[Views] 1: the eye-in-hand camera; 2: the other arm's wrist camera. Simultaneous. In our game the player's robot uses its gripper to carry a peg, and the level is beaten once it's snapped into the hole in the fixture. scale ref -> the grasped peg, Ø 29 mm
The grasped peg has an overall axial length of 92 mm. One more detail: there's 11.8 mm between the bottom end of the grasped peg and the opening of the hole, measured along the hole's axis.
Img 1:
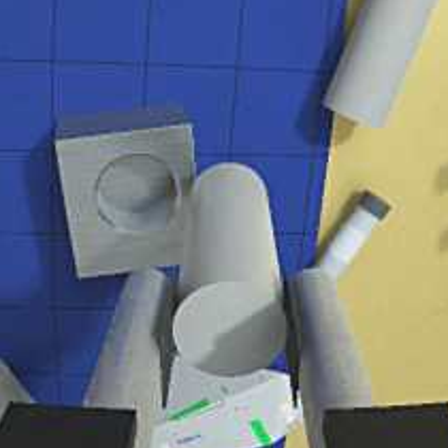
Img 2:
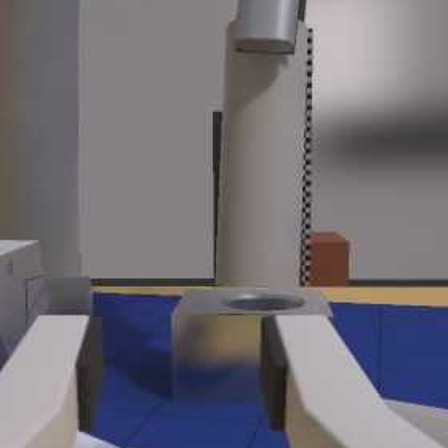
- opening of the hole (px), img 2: [262, 301]

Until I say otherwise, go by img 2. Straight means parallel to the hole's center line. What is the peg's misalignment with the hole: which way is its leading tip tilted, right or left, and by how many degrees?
Left, 2 degrees

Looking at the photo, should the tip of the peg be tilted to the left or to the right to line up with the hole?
To the right.
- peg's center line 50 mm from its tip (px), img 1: [229, 258]
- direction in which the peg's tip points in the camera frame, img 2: [-0.05, 1.00, -0.07]
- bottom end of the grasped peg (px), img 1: [228, 199]
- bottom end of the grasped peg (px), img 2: [256, 287]
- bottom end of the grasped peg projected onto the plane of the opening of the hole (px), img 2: [256, 320]
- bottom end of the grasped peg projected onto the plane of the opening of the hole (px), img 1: [222, 187]
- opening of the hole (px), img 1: [137, 195]
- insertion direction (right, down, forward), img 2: [0.01, 0.99, 0.12]

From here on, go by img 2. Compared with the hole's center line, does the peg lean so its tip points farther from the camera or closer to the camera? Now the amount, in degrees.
closer, 11°

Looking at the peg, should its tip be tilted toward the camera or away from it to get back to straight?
away
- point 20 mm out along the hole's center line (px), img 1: [141, 215]

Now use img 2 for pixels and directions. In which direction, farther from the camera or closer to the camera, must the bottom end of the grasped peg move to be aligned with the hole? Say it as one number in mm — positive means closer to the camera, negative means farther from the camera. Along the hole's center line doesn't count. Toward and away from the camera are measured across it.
-33.5
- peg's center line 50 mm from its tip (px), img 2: [262, 145]
